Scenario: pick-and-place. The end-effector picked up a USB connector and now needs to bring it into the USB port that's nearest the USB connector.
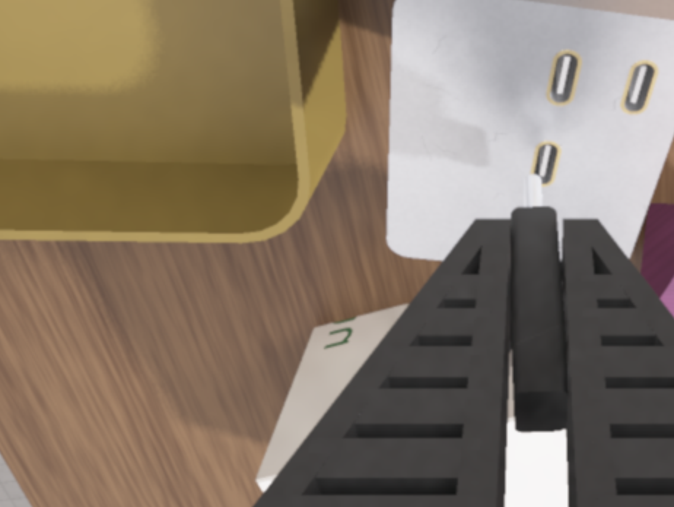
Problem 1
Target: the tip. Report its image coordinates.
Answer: (532, 192)
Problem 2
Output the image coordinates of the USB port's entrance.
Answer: (545, 164)
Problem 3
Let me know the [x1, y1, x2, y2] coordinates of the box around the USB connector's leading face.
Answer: [524, 173, 540, 210]
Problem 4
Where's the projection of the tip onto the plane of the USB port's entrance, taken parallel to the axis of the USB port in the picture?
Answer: (532, 162)
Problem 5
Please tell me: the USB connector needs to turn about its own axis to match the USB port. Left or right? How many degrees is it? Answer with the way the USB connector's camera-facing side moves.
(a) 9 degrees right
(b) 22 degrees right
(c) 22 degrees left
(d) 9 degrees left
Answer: a
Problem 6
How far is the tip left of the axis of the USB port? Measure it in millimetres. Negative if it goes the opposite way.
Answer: +2
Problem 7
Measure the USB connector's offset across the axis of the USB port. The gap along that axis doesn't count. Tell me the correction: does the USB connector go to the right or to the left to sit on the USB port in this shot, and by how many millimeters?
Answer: To the right, 2 millimeters
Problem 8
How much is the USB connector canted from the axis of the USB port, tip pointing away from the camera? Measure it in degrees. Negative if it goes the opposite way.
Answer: -2
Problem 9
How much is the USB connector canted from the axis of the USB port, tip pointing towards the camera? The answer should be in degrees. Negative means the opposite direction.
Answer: +2
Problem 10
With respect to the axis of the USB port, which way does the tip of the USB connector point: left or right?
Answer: Left
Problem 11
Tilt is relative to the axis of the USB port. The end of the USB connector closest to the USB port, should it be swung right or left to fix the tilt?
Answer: It should be swung right.
